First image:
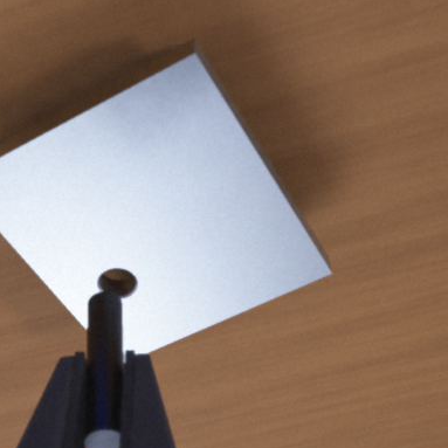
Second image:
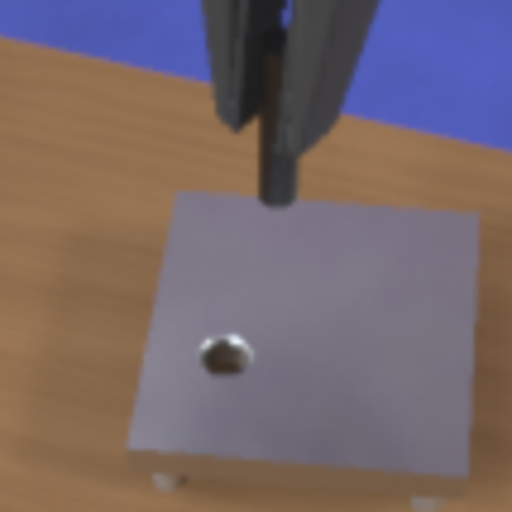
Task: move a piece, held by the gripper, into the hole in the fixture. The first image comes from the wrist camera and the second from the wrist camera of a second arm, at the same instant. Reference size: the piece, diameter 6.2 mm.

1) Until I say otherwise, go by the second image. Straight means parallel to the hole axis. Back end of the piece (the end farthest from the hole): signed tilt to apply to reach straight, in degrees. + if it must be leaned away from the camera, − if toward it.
3°
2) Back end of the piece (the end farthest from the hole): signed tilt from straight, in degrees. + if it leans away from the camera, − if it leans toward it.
-3°
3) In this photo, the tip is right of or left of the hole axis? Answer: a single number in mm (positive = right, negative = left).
8.2
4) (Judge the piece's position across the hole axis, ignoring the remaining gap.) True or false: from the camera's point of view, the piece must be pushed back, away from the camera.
False
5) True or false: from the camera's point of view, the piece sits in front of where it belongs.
False
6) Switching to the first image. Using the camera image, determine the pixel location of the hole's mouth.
[117, 283]
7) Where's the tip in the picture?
[104, 304]
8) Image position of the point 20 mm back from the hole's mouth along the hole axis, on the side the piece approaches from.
[114, 352]
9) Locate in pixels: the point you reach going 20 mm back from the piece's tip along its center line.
[105, 390]
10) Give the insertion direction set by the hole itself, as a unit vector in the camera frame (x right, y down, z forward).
[-0.01, -0.64, 0.77]
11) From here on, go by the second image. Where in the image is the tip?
[277, 193]
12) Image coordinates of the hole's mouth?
[224, 356]
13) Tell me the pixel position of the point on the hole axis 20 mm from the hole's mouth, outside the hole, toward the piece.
[223, 266]
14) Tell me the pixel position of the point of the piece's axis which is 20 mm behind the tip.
[281, 97]
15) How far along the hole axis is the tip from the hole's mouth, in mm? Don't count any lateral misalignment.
23.0 mm
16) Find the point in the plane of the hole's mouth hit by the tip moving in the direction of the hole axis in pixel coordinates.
[275, 298]
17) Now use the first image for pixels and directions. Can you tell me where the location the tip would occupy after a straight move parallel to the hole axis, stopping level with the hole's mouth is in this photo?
[109, 225]
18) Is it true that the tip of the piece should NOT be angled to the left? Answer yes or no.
yes
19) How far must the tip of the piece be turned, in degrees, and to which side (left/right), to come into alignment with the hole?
2 degrees, right
